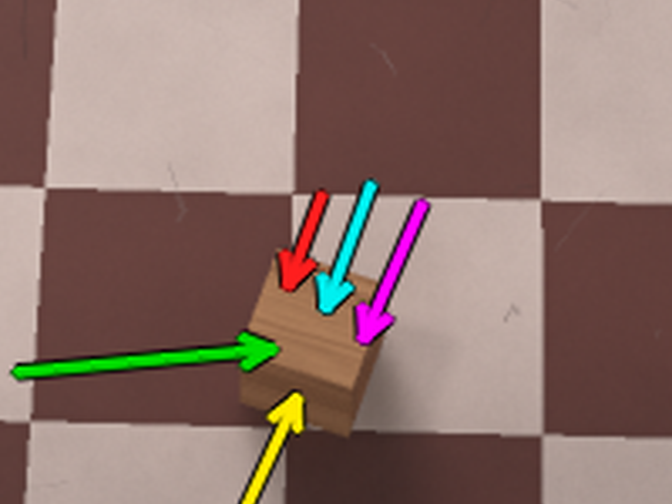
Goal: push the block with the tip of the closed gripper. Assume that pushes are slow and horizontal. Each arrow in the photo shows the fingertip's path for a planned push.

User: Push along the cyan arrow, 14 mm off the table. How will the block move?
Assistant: It slides along with almost no turn.
